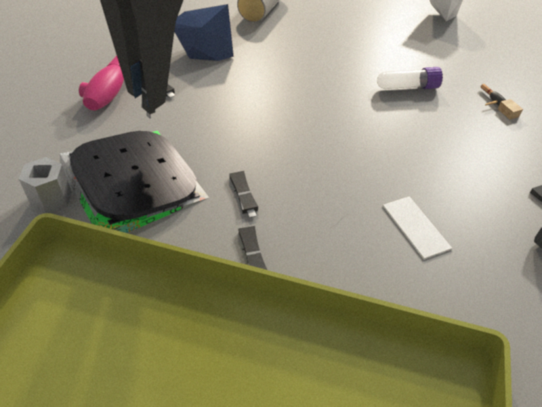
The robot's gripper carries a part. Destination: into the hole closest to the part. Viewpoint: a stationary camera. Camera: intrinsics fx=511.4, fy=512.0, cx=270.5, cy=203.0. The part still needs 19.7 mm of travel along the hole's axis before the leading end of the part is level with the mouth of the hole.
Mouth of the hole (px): [149, 144]
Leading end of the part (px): [148, 117]
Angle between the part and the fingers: 11°
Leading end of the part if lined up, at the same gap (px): [148, 117]
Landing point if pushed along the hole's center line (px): [148, 143]
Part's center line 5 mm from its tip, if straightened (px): [148, 109]
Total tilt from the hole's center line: 3°
